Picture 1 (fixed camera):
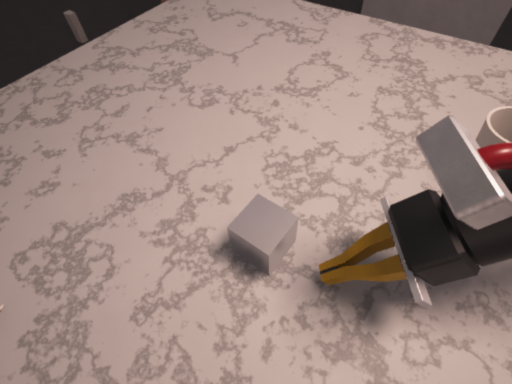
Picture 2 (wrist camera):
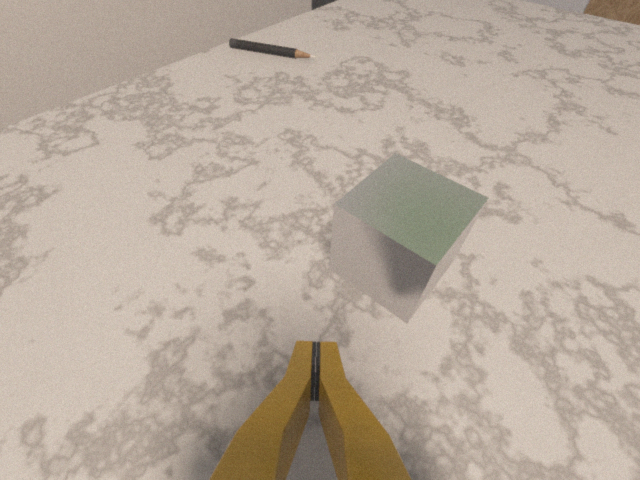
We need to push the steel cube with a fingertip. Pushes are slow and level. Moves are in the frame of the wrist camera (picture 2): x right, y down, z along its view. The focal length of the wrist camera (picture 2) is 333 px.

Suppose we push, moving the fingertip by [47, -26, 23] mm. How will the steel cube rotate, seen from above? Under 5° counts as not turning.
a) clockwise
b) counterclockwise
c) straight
b

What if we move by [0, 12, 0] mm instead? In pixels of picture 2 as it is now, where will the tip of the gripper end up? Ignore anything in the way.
[315, 386]

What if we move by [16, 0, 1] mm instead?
[354, 356]

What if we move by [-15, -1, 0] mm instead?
[279, 356]

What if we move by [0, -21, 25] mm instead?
[317, 296]

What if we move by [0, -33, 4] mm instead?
[316, 276]
